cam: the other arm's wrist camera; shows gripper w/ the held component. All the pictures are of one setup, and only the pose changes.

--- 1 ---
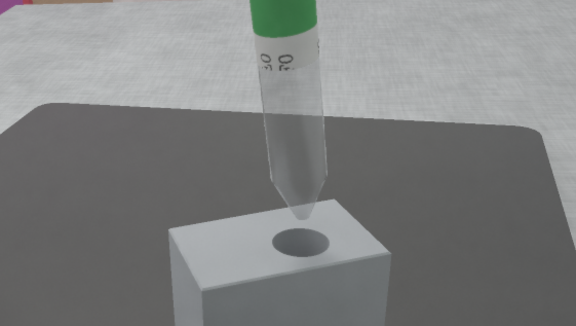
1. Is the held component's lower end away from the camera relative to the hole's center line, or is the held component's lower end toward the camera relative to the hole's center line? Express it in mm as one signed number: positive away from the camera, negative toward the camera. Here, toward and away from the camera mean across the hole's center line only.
0.0
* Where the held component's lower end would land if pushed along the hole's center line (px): x=301, y=242

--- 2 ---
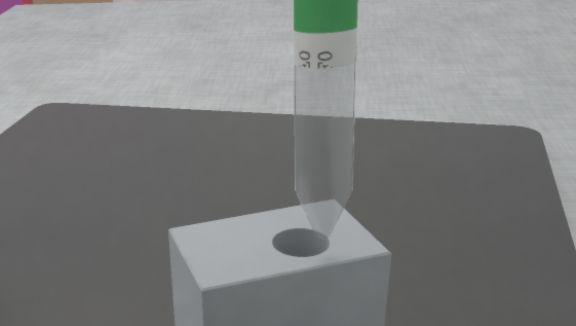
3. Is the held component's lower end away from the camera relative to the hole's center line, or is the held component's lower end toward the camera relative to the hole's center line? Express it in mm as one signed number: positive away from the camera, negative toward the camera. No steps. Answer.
-6.0
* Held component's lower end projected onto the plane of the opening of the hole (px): x=322, y=253

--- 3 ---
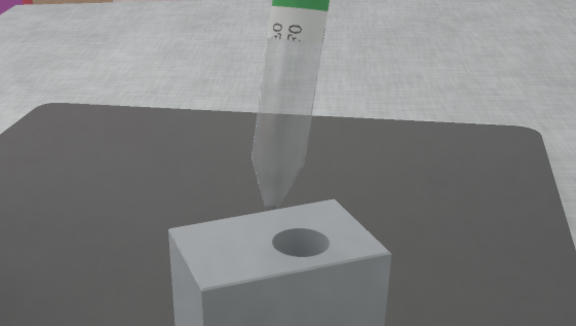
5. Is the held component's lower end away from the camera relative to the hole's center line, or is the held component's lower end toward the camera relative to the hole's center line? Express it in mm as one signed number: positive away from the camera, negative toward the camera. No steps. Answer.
7.8
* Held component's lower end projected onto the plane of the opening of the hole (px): x=270, y=229

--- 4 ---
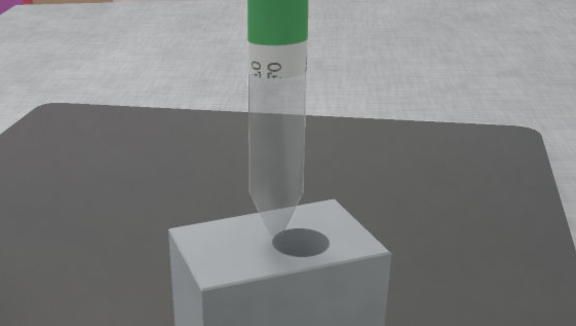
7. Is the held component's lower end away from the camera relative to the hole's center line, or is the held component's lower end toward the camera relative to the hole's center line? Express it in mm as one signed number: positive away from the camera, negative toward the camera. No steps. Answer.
1.7
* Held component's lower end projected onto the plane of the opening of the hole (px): x=275, y=238

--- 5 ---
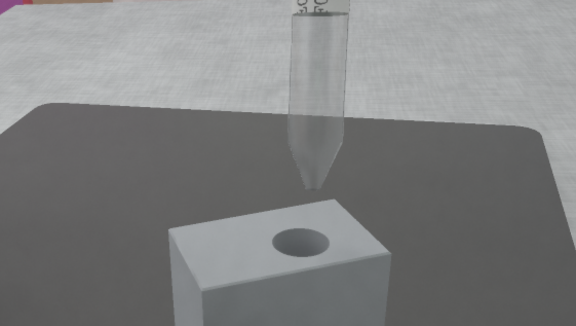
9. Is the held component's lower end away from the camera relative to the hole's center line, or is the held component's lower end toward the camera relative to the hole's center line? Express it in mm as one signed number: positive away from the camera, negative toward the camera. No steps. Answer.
4.6
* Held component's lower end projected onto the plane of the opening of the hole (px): x=311, y=235

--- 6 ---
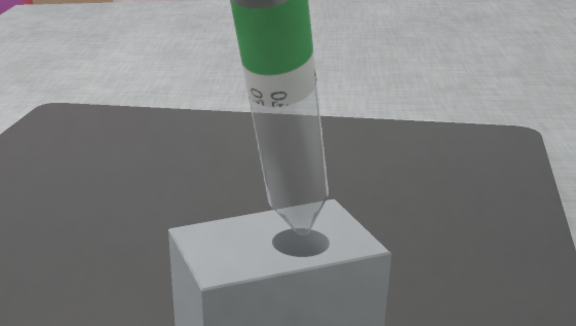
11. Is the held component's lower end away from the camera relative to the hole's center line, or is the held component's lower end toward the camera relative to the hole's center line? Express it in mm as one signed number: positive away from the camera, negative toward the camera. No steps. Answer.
-13.1
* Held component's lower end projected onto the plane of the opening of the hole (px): x=301, y=265

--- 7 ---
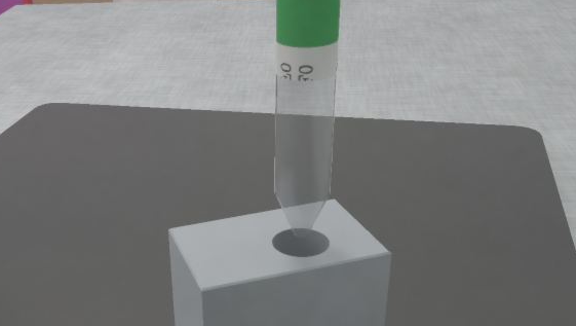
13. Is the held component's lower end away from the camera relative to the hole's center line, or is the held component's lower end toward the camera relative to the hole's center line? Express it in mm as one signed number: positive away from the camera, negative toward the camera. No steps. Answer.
0.0
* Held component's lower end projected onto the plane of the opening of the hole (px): x=300, y=242
